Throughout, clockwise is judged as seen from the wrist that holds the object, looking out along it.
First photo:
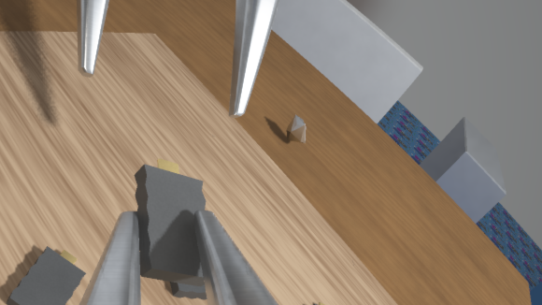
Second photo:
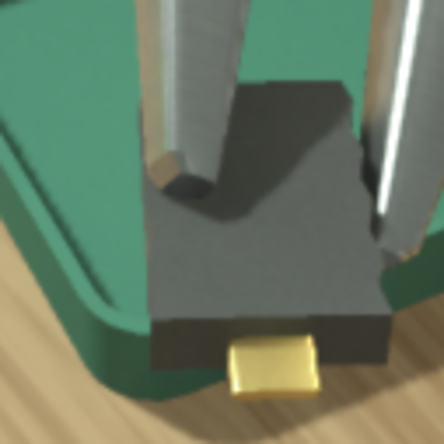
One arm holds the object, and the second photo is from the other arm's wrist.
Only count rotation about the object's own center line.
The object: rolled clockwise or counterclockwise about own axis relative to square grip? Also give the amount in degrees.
clockwise, 28 degrees
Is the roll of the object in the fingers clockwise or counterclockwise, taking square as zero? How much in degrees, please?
clockwise, 28 degrees
